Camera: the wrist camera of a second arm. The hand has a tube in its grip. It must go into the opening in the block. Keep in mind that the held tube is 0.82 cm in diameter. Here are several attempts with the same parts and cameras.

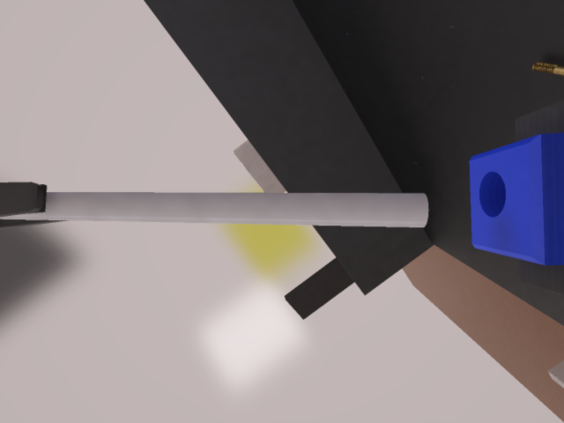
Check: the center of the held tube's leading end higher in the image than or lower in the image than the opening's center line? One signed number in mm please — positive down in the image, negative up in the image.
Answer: 3.3

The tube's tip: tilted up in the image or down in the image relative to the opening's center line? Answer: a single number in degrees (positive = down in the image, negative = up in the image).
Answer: 3

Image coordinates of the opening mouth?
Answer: (491, 194)

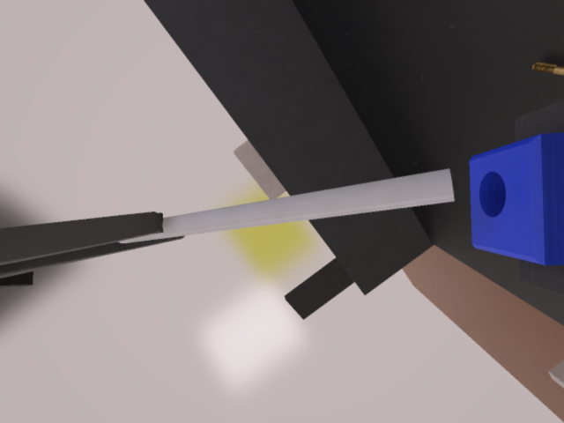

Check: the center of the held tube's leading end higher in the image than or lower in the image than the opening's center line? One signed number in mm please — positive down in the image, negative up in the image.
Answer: -2.7

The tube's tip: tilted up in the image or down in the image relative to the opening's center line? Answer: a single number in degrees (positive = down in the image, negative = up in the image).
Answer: -7

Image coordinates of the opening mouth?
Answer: (491, 194)
